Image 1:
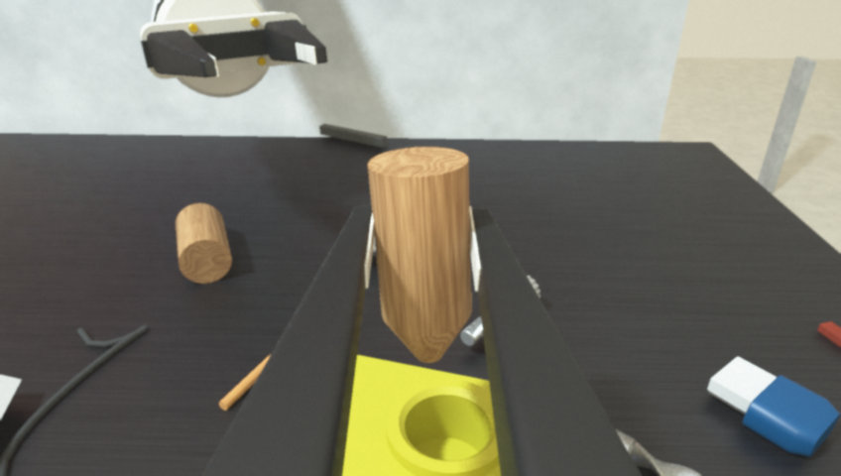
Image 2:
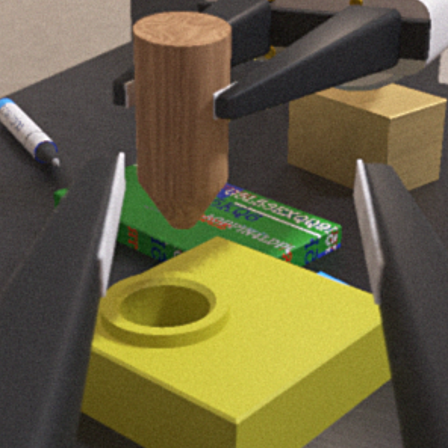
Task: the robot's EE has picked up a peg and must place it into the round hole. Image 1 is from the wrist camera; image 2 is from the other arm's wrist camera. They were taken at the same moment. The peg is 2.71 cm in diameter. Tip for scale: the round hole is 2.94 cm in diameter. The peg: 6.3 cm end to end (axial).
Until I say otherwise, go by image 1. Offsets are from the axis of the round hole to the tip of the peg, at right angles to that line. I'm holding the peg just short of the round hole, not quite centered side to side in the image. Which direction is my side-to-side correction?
Rightward.

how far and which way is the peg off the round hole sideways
6.7 mm left

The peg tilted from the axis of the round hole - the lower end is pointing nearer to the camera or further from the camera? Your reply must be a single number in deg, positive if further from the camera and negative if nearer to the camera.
-5.0

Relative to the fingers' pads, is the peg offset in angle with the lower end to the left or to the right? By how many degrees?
Right, 5.0°

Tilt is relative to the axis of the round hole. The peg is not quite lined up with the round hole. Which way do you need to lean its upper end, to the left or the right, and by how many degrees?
To the right, 3.7°

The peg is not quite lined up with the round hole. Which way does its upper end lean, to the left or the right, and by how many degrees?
To the left, 3.7°

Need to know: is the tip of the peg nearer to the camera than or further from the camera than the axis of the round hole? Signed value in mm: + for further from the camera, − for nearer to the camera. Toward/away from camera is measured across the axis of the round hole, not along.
-0.7
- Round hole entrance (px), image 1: (447, 421)
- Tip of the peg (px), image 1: (429, 355)
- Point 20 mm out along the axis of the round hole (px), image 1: (449, 376)
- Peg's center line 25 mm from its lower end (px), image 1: (425, 285)
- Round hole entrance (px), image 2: (164, 301)
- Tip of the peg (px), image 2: (182, 222)
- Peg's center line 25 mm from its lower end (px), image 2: (182, 150)
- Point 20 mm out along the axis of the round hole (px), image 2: (163, 245)
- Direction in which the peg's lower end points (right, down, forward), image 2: [-0.03, 0.86, 0.51]
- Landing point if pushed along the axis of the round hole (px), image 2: (183, 305)
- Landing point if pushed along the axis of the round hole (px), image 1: (428, 421)

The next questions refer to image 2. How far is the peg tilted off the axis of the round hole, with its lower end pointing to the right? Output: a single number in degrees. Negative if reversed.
-0.6
